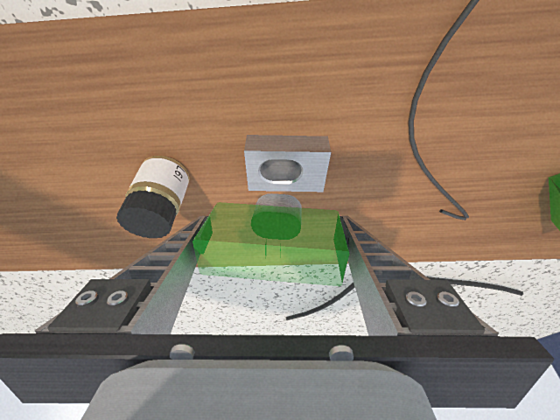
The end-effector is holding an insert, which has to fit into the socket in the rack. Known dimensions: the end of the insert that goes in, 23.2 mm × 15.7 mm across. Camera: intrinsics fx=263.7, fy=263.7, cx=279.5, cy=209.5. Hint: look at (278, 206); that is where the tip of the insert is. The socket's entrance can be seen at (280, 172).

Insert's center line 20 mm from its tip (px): (274, 231)
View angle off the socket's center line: 41°
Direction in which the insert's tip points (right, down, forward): [0.09, -0.57, 0.82]
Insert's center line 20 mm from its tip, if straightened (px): (278, 239)
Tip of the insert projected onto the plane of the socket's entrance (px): (279, 174)
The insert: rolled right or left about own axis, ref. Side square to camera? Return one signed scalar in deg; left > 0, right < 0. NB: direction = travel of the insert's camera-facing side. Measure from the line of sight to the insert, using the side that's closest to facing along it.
6
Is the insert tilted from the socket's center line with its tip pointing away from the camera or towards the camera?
Away
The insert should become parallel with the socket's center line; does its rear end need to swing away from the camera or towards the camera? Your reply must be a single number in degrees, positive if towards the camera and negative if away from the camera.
-15
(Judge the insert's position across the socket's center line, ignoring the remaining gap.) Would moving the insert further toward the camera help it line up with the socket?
Yes
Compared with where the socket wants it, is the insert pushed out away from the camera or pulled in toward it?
Pushed out
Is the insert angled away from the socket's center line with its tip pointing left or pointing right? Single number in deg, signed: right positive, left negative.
5
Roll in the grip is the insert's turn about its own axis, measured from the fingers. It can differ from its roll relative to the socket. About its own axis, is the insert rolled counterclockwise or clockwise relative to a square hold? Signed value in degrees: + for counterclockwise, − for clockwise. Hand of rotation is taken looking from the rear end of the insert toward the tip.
-2
